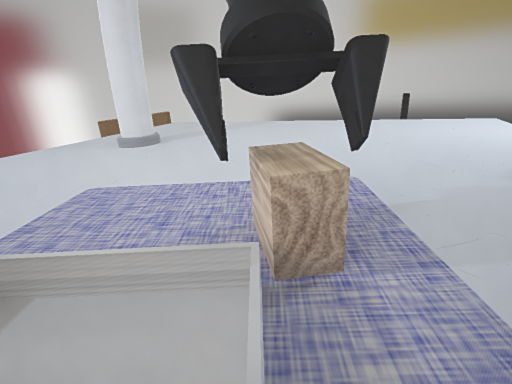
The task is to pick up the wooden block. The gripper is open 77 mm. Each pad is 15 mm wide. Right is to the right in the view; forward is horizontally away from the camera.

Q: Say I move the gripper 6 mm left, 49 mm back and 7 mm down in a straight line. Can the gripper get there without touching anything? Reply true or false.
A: true
